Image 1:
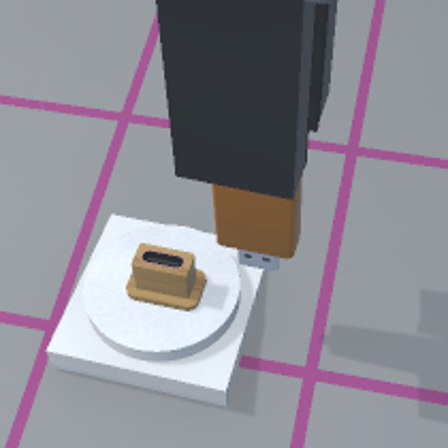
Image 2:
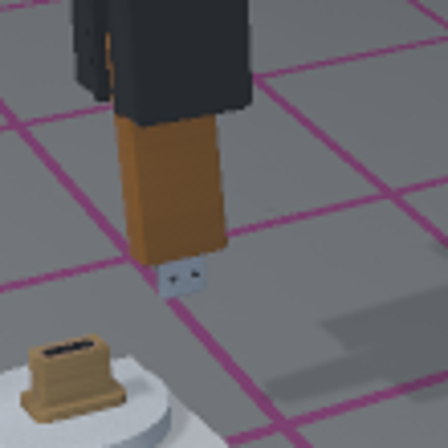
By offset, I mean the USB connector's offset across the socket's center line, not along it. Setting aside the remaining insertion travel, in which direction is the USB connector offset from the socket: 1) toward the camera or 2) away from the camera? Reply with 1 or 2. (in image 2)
2
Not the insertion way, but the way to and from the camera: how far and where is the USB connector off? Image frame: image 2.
7.3 mm too far from the camera
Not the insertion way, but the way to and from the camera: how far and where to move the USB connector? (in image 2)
7.3 mm closer to the camera
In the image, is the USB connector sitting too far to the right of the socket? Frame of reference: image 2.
Yes
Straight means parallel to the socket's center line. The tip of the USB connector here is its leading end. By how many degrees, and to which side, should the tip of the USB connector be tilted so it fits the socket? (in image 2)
2° to the left
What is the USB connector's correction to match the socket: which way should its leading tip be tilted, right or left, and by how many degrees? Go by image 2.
Left, 2 degrees
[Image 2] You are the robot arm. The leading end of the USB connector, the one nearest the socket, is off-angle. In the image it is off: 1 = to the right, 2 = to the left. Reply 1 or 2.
1
